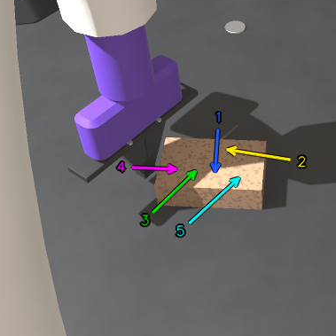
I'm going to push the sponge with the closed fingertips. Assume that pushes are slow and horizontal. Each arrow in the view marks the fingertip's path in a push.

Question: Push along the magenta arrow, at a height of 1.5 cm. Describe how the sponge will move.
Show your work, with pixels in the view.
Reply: The push goes from (133, 167) to (175, 169).
In the view, it goes mostly right.
The center of mass is at (212, 172).
The push's line passes through the center of mass.
Pushing right, through the center of mass, slides it with almost no turn.
Answer: It slides along with almost no turn.
